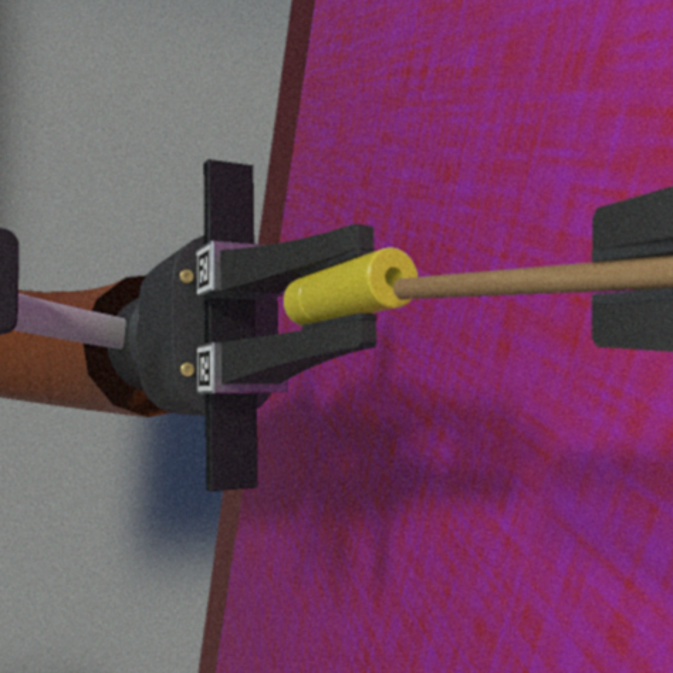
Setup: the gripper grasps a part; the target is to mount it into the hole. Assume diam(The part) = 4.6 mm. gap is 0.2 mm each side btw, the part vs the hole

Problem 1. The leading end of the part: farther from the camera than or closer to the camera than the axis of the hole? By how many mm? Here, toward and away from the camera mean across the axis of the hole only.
2.9 mm closer

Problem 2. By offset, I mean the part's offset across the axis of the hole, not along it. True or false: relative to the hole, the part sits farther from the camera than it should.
False

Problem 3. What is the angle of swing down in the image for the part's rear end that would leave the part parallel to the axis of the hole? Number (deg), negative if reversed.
-7

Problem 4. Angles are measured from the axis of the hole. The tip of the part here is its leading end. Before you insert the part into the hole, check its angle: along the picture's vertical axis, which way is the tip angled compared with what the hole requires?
Up
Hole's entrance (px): [394, 277]
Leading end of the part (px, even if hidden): [400, 289]
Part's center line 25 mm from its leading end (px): [483, 283]
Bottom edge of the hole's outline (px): [396, 288]
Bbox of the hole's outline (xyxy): [384, 266, 403, 288]
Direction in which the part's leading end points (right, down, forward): [-0.45, -0.03, 0.89]
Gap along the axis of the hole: 5.1 mm
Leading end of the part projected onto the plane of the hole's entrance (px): [387, 292]
